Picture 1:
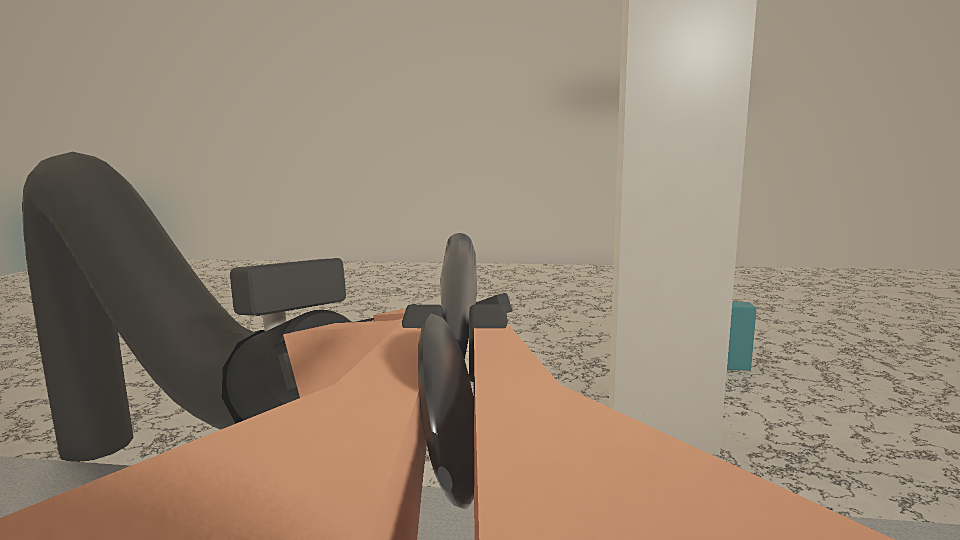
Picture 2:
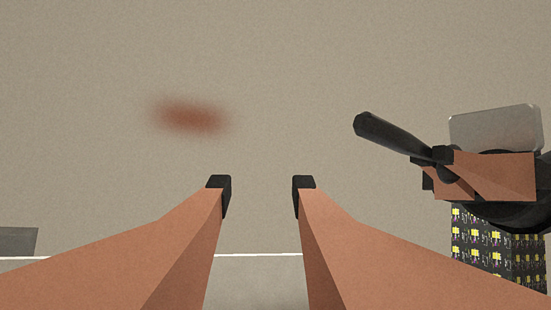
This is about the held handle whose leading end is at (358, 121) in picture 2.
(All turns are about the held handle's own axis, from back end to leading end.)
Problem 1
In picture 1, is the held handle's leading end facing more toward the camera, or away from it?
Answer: Away
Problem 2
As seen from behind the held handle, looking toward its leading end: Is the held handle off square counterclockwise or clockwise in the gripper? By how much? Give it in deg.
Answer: 16.9° counterclockwise
